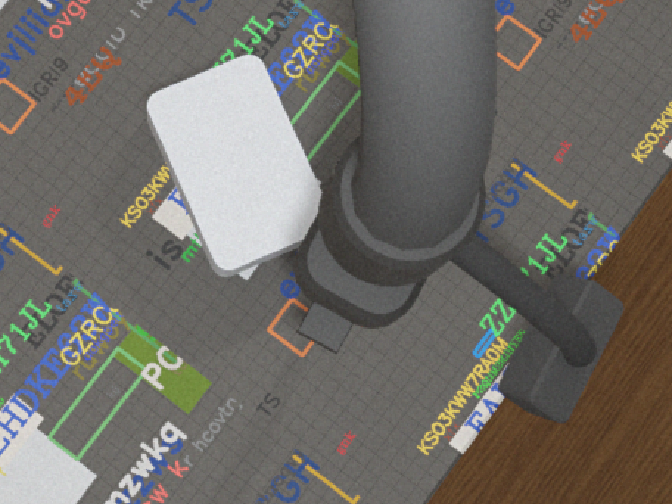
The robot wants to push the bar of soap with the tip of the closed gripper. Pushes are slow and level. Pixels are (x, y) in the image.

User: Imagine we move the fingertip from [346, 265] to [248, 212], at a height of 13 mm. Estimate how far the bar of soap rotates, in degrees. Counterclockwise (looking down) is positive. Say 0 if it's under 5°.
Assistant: -9
